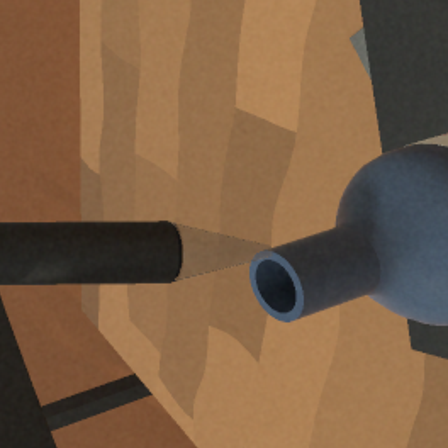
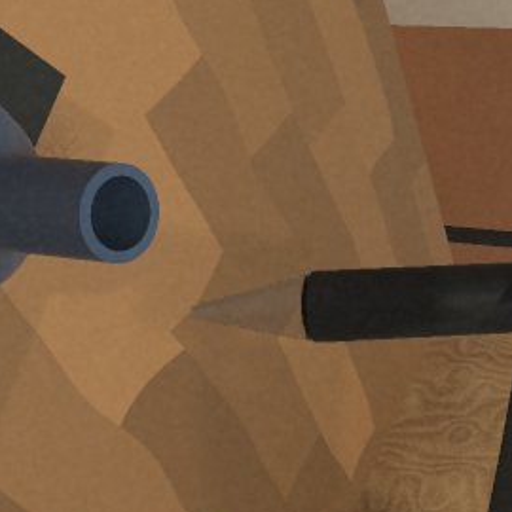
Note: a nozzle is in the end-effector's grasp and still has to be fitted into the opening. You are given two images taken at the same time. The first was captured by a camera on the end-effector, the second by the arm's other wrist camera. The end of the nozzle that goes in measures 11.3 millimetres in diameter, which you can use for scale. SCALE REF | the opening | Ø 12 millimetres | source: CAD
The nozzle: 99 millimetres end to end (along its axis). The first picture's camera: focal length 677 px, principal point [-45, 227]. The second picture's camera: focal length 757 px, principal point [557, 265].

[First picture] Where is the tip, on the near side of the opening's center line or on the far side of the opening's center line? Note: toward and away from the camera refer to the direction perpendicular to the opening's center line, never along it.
Near side
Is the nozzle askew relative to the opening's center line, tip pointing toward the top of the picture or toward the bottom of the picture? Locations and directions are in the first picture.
Down
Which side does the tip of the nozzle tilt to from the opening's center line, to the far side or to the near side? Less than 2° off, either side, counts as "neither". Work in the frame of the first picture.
Near side
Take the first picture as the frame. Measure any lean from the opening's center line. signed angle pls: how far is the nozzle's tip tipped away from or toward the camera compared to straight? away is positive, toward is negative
-8.2°
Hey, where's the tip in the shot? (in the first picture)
[269, 251]
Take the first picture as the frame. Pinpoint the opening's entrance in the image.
[275, 286]
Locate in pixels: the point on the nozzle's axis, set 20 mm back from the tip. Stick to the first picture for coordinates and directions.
[166, 252]
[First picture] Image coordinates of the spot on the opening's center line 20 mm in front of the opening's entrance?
[195, 313]
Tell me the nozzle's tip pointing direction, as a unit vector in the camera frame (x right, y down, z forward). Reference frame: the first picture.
[1.00, -0.01, 0.03]
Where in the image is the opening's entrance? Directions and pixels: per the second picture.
[121, 213]
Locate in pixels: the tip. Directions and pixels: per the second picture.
[193, 312]
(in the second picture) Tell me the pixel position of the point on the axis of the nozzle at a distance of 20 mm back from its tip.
[316, 306]
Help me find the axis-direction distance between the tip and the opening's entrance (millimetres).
9.0
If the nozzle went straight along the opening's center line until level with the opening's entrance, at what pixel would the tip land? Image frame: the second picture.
[147, 306]
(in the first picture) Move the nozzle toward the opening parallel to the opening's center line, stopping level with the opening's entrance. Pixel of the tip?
[307, 238]
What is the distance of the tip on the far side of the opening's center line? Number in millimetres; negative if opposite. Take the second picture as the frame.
8.2
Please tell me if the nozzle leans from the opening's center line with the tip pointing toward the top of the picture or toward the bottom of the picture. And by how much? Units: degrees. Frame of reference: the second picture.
9.2° down
